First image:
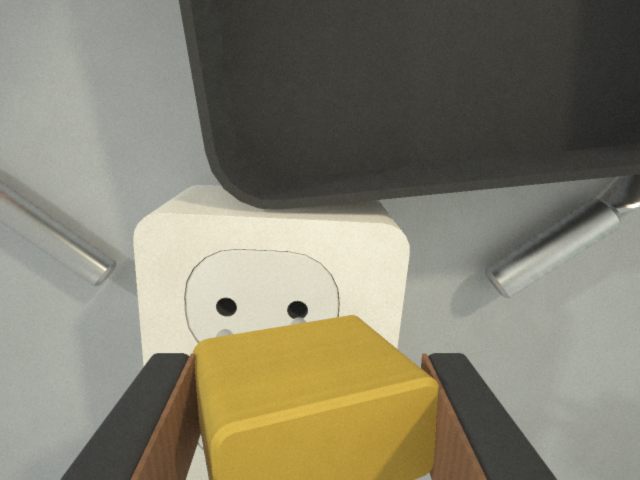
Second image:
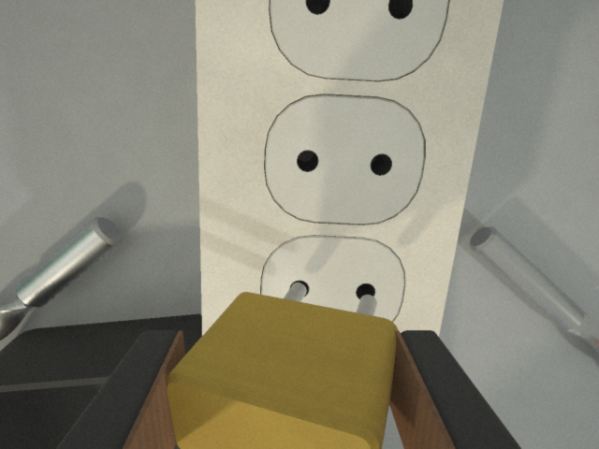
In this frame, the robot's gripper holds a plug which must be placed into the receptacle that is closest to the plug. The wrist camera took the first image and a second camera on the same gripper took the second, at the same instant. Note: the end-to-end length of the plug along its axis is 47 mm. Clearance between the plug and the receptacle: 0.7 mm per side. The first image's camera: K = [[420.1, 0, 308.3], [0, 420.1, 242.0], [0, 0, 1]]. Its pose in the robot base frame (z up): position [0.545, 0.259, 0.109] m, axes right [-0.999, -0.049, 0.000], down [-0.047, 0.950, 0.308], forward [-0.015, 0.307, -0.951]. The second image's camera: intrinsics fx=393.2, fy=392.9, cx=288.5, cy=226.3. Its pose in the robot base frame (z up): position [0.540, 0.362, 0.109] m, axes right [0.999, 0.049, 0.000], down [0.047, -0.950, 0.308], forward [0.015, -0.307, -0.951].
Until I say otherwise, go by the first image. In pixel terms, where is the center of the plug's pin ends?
(262, 330)
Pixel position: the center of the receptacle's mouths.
(262, 308)
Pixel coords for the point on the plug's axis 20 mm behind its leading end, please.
(285, 368)
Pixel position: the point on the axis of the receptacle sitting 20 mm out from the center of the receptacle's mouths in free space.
(252, 350)
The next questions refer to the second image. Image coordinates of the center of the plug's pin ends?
(333, 294)
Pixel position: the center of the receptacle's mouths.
(332, 290)
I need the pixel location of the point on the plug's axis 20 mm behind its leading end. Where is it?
(311, 341)
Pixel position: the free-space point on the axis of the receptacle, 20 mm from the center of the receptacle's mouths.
(341, 329)
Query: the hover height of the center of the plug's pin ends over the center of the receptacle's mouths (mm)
7 mm
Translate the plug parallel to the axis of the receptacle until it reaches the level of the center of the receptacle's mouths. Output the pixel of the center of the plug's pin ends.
(330, 282)
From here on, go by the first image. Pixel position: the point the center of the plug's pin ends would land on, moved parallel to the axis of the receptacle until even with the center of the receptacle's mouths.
(264, 317)
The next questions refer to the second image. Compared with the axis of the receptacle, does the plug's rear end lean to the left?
Yes
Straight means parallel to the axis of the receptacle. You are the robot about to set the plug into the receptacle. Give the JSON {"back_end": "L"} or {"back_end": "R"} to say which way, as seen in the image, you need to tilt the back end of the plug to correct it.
{"back_end": "R"}
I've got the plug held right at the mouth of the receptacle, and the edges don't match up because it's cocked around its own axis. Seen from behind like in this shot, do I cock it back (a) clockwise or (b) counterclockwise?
a
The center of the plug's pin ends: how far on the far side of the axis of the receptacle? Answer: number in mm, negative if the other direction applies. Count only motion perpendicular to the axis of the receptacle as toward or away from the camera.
-3
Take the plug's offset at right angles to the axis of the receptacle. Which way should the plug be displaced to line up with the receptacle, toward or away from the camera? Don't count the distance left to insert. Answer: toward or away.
away
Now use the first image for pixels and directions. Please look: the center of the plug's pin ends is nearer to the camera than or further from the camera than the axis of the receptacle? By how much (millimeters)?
Further, 2 mm
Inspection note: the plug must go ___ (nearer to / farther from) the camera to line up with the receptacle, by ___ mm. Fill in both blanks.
Nearer to, 2 mm
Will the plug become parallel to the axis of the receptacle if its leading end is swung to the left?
No
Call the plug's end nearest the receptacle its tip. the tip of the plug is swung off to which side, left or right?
left
